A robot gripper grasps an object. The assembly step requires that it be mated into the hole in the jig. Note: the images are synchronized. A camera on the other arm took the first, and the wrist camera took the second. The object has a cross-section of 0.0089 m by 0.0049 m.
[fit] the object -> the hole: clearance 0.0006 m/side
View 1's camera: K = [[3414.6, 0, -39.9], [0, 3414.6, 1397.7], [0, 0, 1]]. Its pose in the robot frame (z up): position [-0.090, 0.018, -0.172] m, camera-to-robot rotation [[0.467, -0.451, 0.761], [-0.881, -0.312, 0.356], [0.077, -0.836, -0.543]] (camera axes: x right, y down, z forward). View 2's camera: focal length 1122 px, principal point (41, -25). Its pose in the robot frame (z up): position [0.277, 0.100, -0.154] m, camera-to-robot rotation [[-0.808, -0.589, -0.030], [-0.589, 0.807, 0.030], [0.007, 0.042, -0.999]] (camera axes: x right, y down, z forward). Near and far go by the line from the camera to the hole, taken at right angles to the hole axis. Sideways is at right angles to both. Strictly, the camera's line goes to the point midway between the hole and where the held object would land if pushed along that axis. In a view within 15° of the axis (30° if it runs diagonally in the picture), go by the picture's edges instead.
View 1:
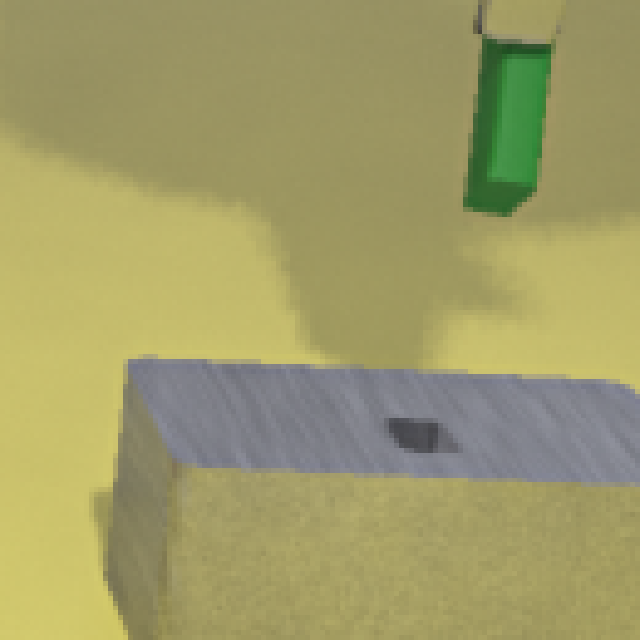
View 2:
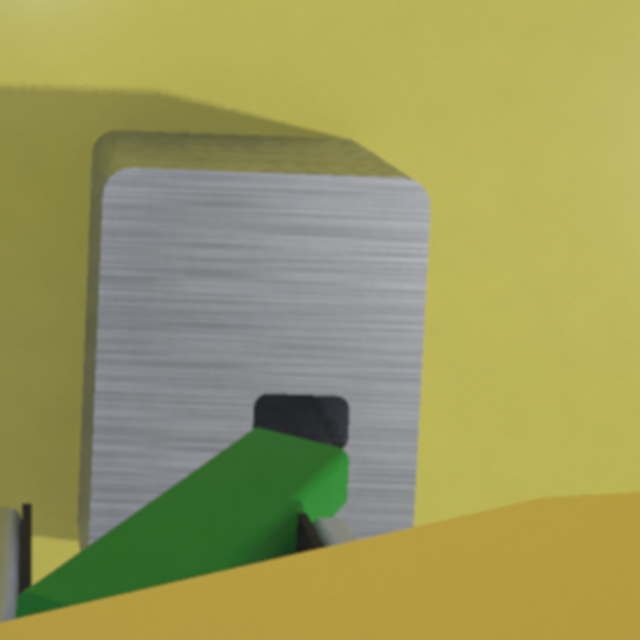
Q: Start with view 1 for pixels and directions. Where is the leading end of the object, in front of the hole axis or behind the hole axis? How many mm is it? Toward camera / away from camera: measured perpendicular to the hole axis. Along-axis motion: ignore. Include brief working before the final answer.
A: View 1: tip at (499, 197), hole at (421, 436)
View 2: tip at (296, 466), hole at (300, 422)
Let g be the gap along the axis, d the offset away from view 1's camera, and s the offset to the right in view 1
s ≈ 3.8 mm
In view 1 it looks 22.3 mm out along the axis: 0.96 g + 0.28 d = 22.3
In view 2 it looks 2.9 mm out along the axis: 0.46 g - 0.64 d - 0.62 s = 2.9
Solving: g = 21.2 mm, d = 7.0 mm
So: Behind, 7.0 mm

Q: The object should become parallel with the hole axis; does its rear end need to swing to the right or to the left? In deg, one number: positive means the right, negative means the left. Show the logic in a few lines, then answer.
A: Tip at (499, 197)
10 mm back along its center line: (511, 92)
If it were straight, that would be at (516, 87)
The difference has a component of 3.7 px to the left
At about 10.71 px/mm, that's 3.7 / 10.71 = 0.3 mm
Its rear end leans asin(0.3 / 10) = 2° that way, so its tip points to the right
So: 2

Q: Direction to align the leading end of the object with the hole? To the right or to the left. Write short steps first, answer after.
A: Tip at (499, 197), hole at (421, 436)
Gap along the axis ≈ 21.3 mm
Pushed straight in, it lands at (463, 420)
Its miss has a component of 39.2 px to the right
Scale that way ≈ 10.32 px/mm
Offset = 39.2 / 10.32 = 3.8 mm
So: Left

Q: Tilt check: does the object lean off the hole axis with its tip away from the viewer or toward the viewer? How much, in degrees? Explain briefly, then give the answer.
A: If it were straight, the object would be seen about 77° from end-on
It's seen about 110° from end-on
Its rear end leans 110 - 77 = 33° away from the viewer, so its tip points toward the viewer
So: Toward, 33°
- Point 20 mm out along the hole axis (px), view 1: (454, 224)
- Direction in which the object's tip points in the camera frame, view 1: [-0.12, 0.99, 0.01]
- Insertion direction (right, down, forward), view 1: [-0.08, 0.84, 0.54]
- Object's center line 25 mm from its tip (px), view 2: (177, 570)
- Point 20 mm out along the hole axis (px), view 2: (355, 523)
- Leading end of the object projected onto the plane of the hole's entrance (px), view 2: (249, 369)

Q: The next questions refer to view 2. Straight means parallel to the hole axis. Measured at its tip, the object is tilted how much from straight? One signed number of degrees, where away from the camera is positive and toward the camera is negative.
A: +23°

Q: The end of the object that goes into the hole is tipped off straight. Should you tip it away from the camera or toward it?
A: toward

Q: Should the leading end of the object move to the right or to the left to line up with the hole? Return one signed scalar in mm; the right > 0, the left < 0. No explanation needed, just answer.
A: 2.3

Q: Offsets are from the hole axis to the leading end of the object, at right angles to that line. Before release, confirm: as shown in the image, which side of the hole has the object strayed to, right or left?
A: Left

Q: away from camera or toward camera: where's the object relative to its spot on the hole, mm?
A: toward camera, 7.6 mm
